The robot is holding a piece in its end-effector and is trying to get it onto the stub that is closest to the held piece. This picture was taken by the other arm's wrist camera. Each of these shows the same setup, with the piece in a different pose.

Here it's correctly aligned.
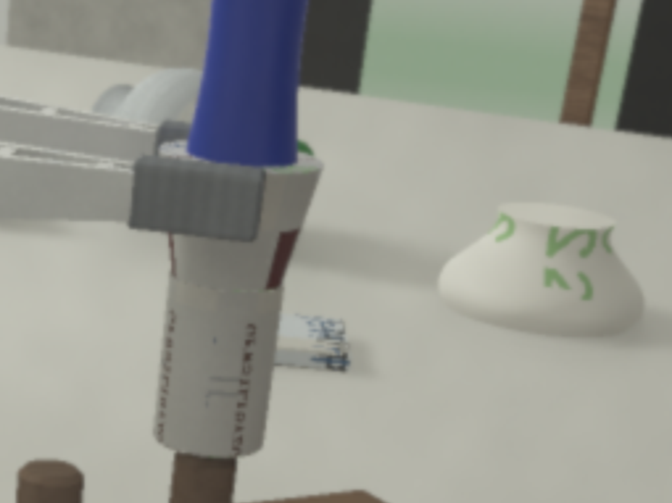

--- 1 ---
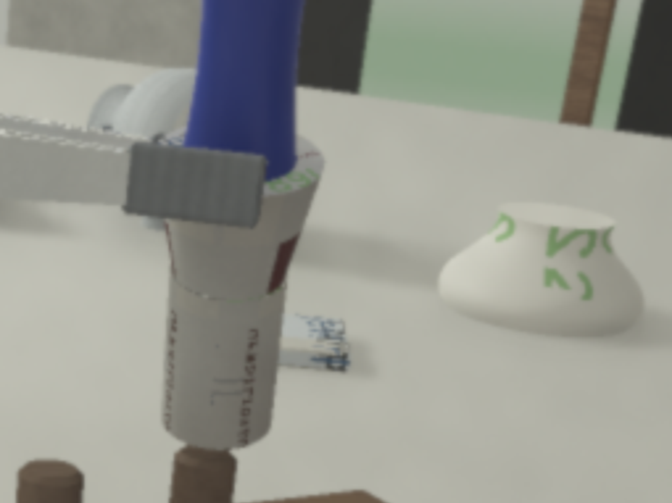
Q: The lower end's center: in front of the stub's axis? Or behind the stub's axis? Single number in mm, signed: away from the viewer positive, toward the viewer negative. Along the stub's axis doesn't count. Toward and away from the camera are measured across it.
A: 1.1

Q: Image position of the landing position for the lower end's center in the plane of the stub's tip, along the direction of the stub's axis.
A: (212, 450)

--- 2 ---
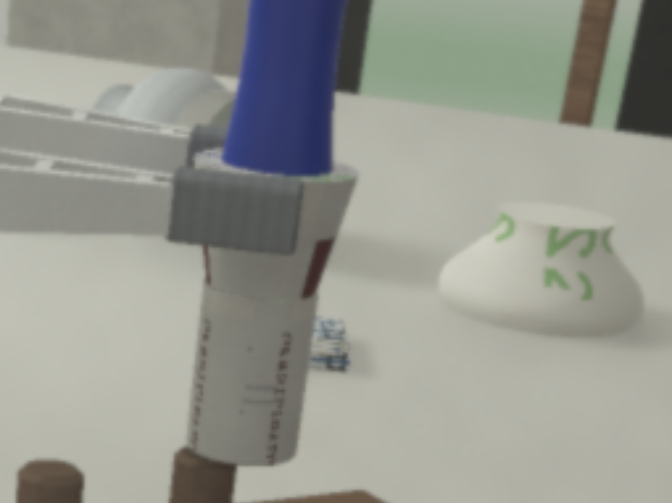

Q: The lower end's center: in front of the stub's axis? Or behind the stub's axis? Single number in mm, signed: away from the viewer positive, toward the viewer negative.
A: -0.2

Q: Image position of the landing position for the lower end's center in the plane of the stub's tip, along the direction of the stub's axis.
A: (239, 456)

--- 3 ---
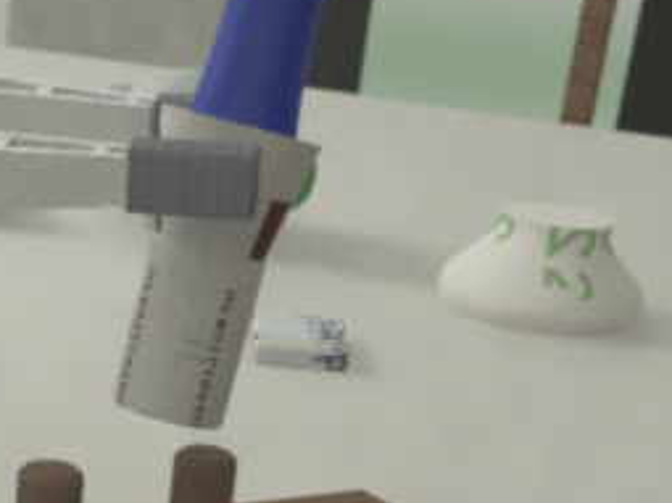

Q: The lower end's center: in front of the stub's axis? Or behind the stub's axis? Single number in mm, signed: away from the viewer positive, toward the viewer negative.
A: -3.5

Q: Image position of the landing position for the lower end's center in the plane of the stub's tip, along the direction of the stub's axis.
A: (162, 456)
